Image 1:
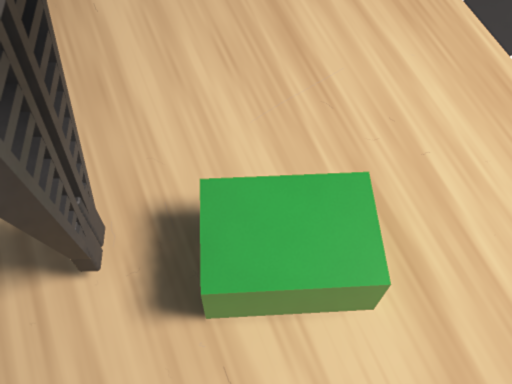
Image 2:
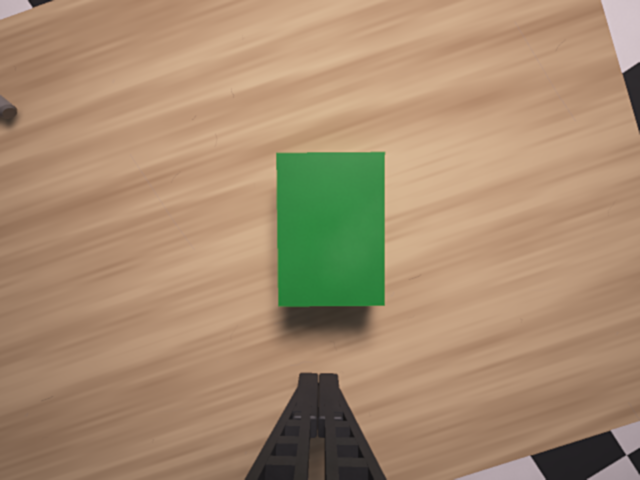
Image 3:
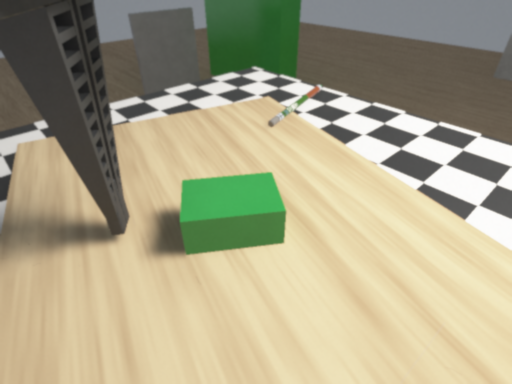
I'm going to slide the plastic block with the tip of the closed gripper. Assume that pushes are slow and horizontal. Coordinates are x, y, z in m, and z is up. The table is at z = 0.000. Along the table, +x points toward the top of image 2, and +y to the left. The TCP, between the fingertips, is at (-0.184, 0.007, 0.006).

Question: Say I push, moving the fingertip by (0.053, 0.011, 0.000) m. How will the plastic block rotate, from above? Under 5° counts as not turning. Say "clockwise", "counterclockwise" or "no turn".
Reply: clockwise
